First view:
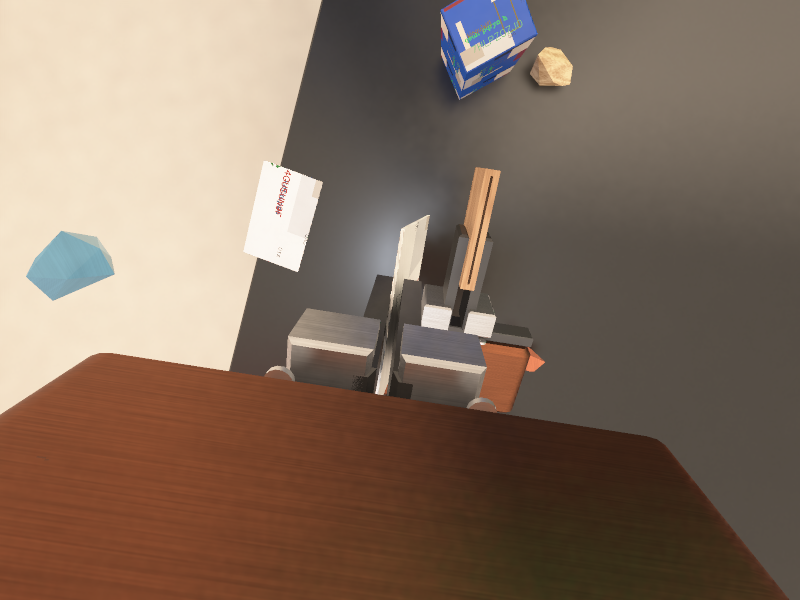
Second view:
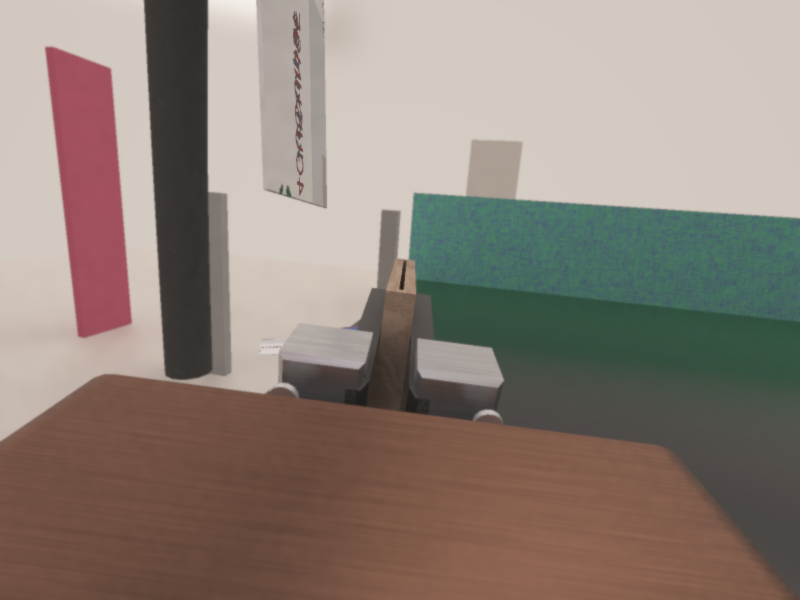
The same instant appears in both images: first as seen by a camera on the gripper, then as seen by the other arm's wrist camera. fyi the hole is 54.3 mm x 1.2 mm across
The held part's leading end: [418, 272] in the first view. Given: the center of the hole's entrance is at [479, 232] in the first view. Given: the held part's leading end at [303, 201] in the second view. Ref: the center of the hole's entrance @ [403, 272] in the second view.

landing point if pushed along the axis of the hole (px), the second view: [298, 270]
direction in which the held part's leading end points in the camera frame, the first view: [0.14, -0.24, 0.96]
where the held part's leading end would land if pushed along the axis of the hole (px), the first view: [418, 263]
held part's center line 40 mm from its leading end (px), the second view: [299, 26]

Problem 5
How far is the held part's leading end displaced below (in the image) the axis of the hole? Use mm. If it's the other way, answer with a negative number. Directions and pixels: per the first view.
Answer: 16.1
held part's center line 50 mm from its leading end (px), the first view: [404, 297]
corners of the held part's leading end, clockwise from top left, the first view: [427, 217], [429, 218], [410, 323], [408, 323]

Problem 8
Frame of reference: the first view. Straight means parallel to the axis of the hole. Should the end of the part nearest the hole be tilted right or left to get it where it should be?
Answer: left

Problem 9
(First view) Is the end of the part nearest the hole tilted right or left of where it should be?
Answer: right
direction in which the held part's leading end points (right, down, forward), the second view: [-0.01, 0.99, 0.16]
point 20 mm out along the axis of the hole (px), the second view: [412, 206]

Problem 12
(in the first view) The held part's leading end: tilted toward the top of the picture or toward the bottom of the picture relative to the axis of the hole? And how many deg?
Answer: down, 5°
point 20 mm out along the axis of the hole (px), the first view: [486, 240]
